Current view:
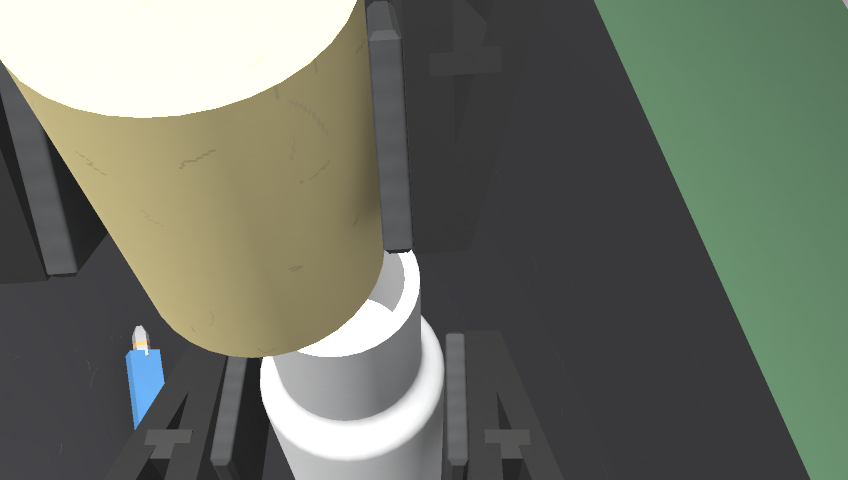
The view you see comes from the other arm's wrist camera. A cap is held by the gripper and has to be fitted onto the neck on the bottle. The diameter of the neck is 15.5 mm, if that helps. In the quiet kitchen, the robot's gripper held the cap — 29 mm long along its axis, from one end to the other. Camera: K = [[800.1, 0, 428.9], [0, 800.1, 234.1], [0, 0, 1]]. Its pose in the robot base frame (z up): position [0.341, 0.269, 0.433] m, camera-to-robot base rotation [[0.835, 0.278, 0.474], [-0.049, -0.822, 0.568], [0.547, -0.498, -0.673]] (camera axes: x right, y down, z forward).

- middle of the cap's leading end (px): [266, 249]
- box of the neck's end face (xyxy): [251, 211, 419, 354]
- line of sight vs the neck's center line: 32 degrees
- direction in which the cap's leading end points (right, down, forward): [0.00, 0.54, 0.84]
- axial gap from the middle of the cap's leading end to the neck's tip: 6.3 mm
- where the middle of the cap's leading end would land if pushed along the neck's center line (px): [278, 287]
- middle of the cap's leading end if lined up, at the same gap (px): [328, 241]
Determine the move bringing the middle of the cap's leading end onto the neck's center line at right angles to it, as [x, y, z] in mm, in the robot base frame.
[4.4, 0.6, 2.9]
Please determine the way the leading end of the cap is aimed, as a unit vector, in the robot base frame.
[0.55, 0.04, -0.84]
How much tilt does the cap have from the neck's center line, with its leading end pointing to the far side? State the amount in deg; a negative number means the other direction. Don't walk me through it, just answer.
2
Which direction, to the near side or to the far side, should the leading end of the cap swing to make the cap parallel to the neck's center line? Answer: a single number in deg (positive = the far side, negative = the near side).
-2
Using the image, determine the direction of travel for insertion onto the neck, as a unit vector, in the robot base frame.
[0.55, 0.00, -0.84]
